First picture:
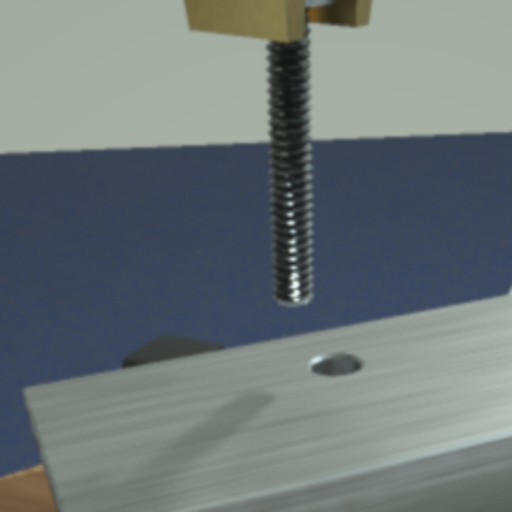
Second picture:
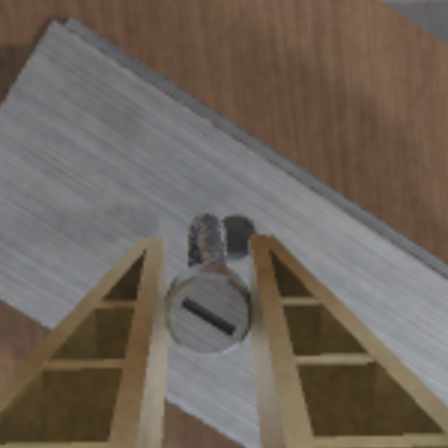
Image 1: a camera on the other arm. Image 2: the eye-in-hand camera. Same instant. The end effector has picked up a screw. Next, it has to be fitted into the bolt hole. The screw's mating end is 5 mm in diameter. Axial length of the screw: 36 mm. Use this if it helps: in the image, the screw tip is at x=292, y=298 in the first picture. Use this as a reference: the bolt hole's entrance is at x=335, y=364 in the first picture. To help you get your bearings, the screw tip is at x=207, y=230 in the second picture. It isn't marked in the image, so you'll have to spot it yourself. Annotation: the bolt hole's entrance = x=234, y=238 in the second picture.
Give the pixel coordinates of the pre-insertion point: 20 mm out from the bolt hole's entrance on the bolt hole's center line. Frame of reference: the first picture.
x=328, y=205
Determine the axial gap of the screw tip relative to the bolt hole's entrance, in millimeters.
9.4 mm
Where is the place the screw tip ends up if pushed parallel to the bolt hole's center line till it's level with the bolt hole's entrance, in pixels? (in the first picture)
x=298, y=370
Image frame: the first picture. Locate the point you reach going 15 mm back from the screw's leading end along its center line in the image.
x=290, y=172
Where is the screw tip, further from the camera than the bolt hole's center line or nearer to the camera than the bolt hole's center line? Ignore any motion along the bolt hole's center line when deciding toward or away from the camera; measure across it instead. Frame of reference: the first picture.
nearer
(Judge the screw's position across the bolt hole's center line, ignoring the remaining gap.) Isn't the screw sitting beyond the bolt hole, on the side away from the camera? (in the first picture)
No
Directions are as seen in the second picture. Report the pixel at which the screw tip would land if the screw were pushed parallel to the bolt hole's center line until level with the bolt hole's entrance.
x=206, y=217
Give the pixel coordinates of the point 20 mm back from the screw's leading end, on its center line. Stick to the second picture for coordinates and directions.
x=207, y=272
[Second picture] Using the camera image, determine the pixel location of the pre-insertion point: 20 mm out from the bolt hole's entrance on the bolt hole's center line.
x=238, y=269
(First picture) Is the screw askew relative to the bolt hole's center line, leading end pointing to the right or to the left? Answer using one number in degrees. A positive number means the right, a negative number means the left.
-3
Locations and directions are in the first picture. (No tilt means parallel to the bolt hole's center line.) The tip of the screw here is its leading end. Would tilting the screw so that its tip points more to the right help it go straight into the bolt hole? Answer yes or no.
yes
